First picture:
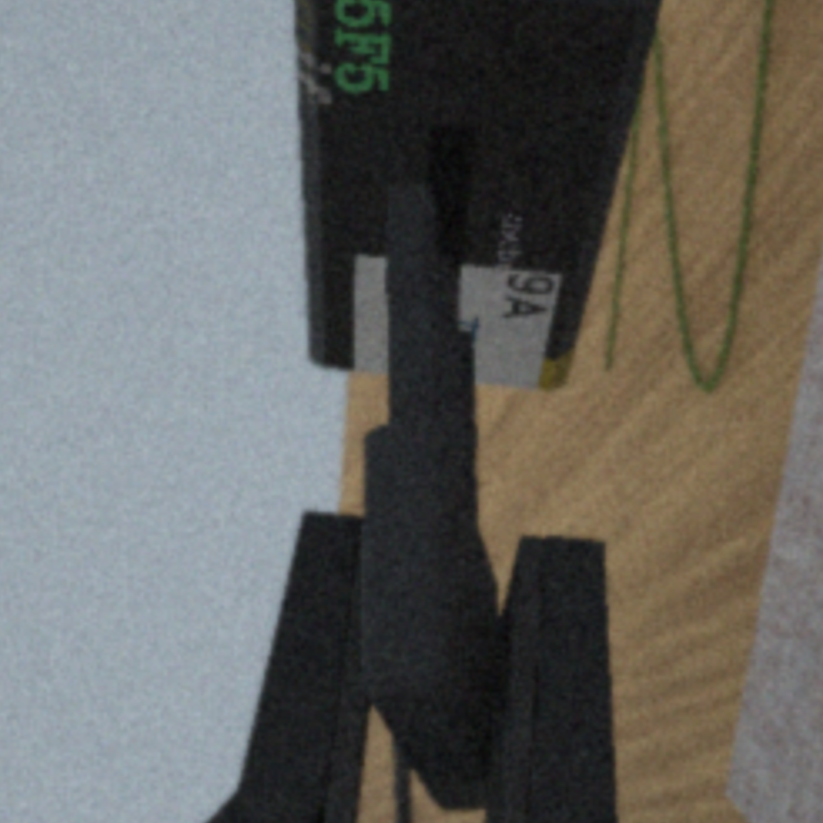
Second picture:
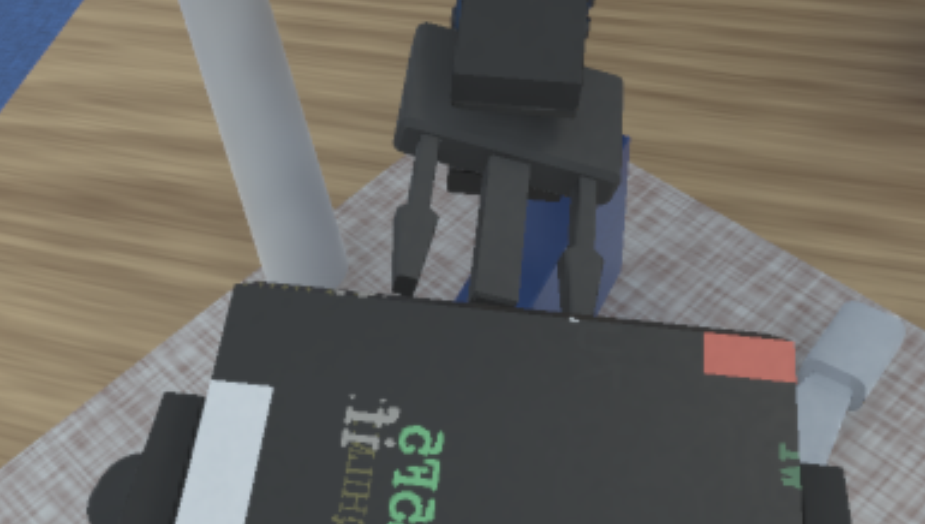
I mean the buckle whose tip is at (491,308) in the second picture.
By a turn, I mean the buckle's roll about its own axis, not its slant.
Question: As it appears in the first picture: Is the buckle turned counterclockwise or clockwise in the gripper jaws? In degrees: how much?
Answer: 13.1 degrees counterclockwise
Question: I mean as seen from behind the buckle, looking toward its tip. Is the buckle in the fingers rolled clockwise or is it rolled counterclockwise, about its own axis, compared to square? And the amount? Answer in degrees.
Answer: 13.1 degrees counterclockwise
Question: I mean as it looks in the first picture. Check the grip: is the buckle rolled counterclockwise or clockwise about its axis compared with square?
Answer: counterclockwise
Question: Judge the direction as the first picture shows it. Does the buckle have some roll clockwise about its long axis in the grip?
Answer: no
